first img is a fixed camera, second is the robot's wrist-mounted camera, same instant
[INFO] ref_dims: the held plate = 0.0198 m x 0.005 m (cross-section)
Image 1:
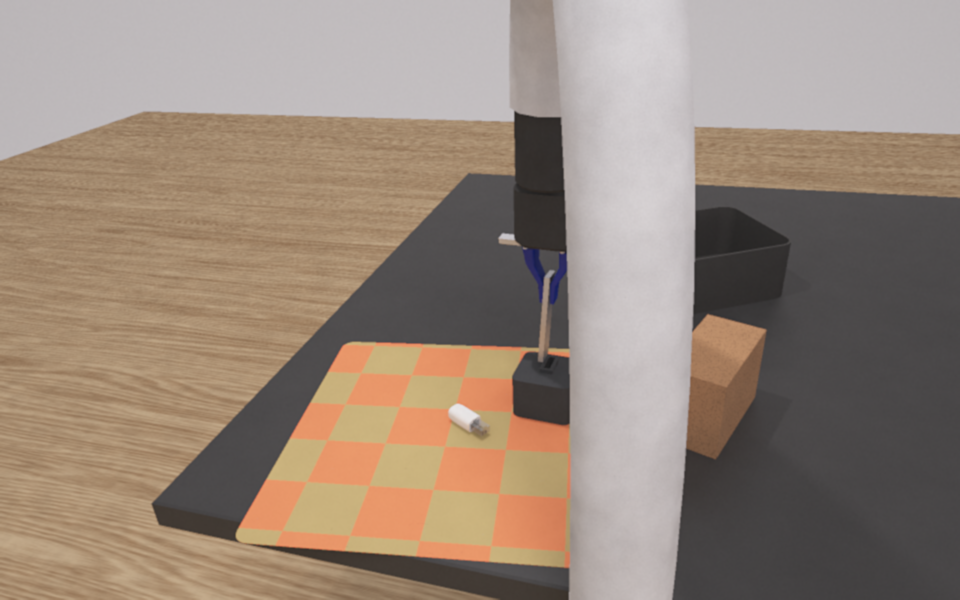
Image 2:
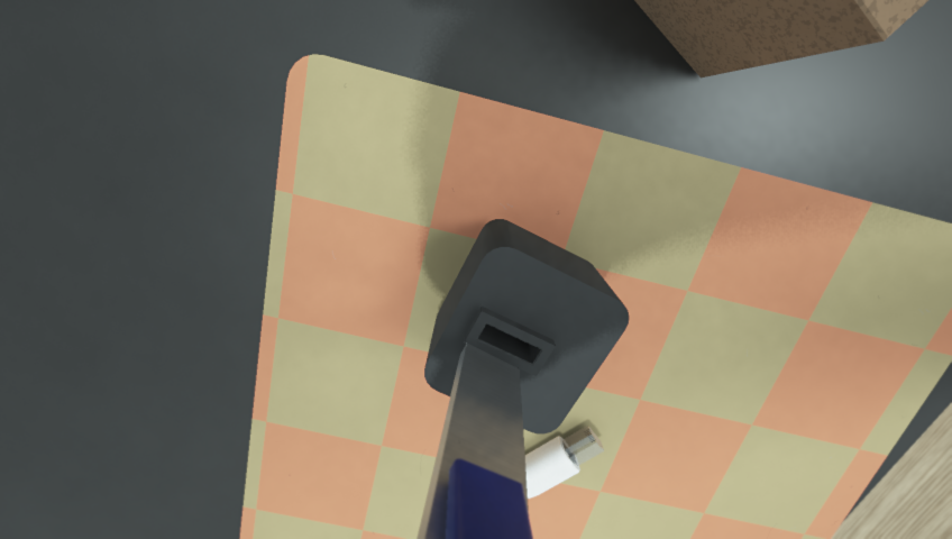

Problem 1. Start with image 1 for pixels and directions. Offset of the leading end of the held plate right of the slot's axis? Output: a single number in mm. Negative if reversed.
-6.5
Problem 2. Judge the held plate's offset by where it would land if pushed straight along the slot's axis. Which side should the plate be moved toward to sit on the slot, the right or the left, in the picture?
right
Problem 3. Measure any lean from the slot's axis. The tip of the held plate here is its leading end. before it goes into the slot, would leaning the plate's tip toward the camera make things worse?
yes
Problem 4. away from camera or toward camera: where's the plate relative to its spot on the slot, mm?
away from camera, 5.5 mm
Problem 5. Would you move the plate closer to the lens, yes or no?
Yes
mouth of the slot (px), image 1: [549, 362]
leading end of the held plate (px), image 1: [543, 357]
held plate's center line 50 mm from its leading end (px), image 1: [546, 312]
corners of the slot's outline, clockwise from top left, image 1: [549, 356], [555, 357], [549, 368], [543, 367]
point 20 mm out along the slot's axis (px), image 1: [549, 345]
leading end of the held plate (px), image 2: [489, 361]
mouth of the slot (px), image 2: [509, 344]
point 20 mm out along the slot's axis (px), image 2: [514, 377]
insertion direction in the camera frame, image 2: [0.01, -0.32, 0.95]
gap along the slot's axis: 2.0 mm
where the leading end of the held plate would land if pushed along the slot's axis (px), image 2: [489, 358]
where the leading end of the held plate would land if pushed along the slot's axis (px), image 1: [543, 359]
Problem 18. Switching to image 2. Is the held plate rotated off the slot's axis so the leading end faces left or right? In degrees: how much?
right, 3 degrees
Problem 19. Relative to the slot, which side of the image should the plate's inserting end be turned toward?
Left
